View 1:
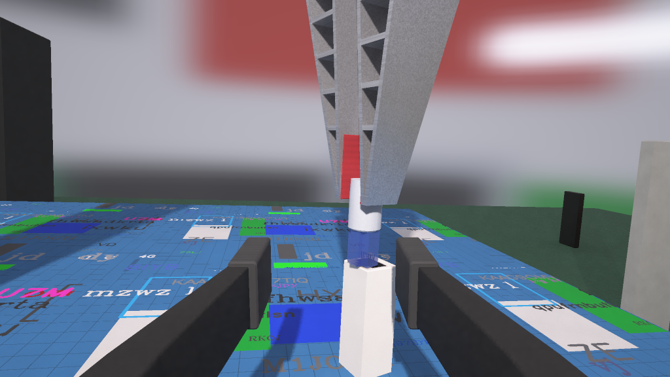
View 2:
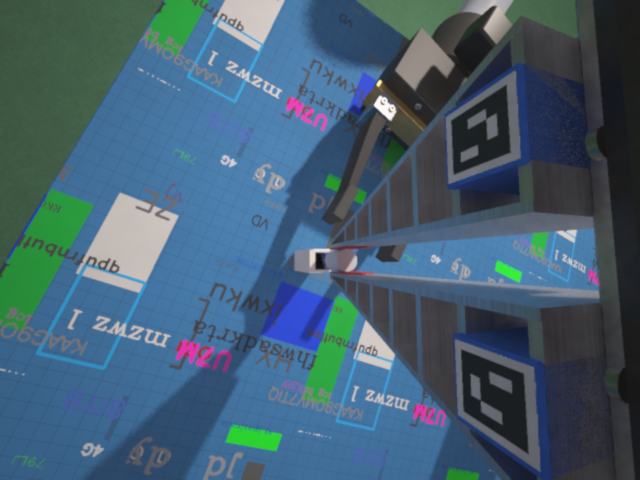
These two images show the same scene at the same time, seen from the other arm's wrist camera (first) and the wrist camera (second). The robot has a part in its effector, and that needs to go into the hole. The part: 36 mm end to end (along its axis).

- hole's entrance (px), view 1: (370, 262)
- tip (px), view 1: (362, 263)
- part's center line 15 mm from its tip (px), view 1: (364, 228)
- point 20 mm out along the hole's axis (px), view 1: (373, 217)
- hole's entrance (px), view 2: (320, 260)
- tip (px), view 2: (326, 260)
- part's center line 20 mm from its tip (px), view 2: (337, 260)
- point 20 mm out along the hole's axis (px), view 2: (329, 260)
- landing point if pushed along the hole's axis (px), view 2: (326, 260)
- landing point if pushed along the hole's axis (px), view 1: (362, 264)

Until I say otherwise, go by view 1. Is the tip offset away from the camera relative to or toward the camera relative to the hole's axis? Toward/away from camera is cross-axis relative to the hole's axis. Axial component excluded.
toward

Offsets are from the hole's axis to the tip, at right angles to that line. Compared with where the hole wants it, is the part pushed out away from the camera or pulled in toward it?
Pulled in

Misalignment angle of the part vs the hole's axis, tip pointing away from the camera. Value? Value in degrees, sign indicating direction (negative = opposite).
0

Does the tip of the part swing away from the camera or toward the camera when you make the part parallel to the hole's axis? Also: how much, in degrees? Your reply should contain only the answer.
0°

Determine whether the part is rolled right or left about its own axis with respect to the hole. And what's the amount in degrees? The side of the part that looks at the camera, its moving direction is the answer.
12° right

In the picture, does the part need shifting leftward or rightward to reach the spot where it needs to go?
It needs shifting rightward.

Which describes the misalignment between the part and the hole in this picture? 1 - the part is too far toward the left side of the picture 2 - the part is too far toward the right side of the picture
1
